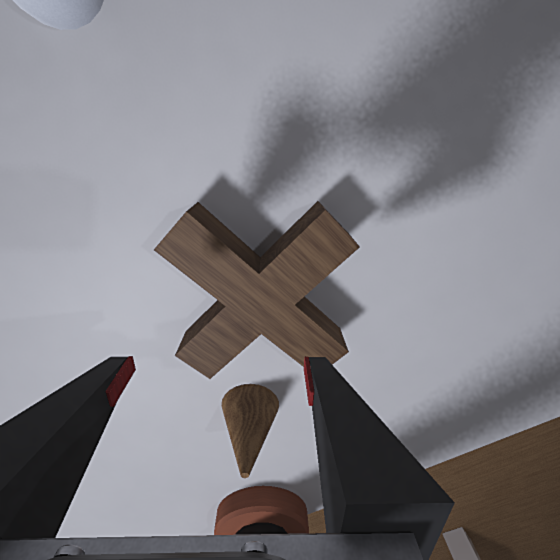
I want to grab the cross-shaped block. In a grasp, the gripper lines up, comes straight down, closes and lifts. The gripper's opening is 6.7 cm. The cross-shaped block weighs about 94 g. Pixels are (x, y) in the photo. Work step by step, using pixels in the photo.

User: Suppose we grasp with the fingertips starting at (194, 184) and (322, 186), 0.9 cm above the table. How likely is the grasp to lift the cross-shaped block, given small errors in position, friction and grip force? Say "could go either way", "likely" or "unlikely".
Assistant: Way in: clear.
Between the pads: nothing. They close 0.5 cm to the side of it.
Answer: unlikely
